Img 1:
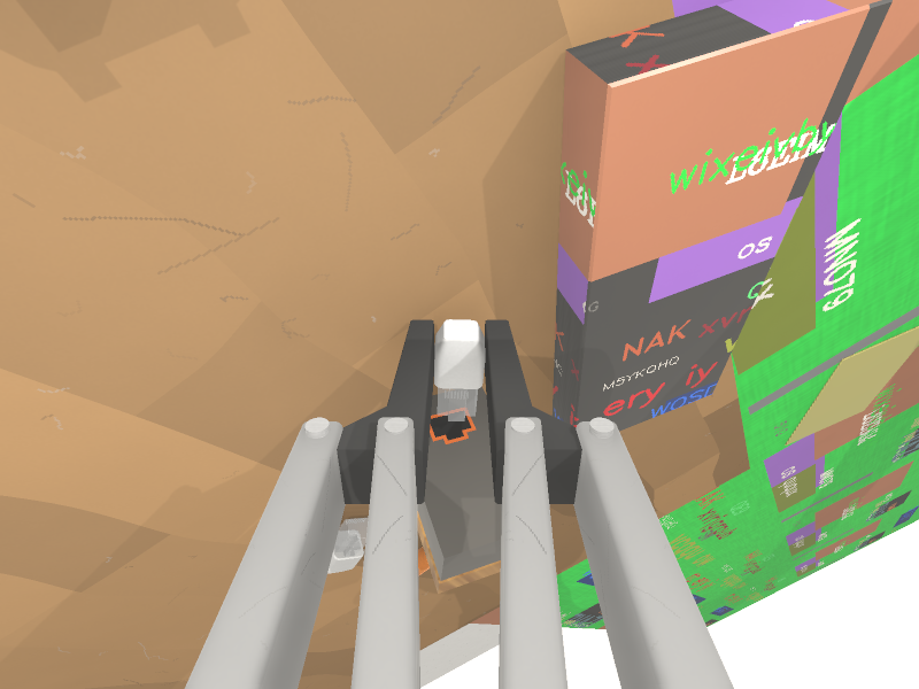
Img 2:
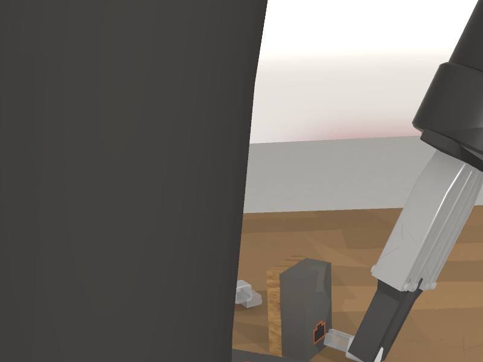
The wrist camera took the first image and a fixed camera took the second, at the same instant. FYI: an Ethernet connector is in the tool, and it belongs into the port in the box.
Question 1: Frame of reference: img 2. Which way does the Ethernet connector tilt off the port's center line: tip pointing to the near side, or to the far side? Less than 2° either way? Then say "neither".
near side
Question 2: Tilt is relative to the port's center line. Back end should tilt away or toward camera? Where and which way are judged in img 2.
toward
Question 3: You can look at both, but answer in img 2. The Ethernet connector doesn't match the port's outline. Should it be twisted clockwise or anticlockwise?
anticlockwise
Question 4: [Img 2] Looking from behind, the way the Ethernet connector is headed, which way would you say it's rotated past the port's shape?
Clockwise.
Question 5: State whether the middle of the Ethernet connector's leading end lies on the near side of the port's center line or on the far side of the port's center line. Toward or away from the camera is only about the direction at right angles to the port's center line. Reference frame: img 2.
near side
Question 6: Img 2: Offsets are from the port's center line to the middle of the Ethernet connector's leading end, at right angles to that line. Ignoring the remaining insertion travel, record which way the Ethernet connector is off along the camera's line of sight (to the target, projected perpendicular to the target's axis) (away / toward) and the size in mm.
Toward, 1.3 mm
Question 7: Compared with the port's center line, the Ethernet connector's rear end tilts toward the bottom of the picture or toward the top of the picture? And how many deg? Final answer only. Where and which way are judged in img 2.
4° down
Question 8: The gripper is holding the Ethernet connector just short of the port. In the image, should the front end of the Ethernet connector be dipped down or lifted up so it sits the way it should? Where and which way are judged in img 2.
down
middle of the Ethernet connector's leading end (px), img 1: [456, 407]
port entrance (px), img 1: [450, 423]
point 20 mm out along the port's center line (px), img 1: [454, 384]
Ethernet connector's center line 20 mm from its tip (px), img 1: [459, 361]
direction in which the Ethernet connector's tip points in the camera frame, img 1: [-0.04, 0.73, 0.68]
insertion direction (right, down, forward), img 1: [-0.08, 0.67, 0.74]
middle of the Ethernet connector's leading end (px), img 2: [328, 338]
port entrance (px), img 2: [319, 333]
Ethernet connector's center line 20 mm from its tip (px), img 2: [359, 348]
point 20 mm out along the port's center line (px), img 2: [349, 341]
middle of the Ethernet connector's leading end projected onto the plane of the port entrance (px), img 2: [317, 335]
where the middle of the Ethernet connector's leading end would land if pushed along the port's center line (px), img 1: [454, 420]
